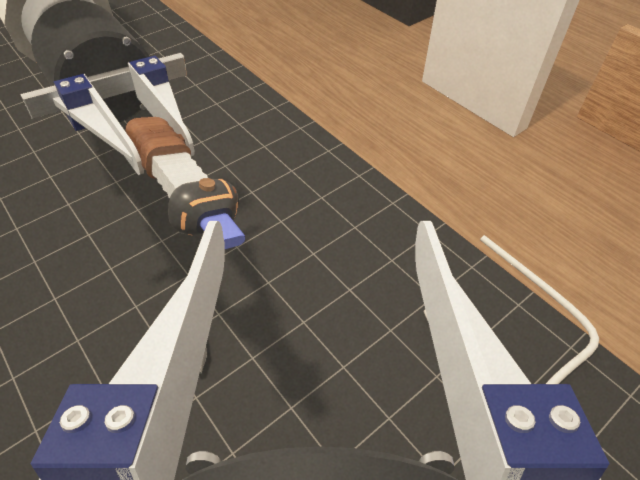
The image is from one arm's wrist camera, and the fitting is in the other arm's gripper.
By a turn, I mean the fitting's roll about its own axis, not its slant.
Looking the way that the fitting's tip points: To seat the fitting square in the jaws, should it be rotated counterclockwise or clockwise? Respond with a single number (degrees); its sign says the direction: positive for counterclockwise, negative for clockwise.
-14.2
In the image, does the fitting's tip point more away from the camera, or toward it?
Toward
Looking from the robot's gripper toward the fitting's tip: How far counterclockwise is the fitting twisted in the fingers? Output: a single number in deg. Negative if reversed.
+14.2
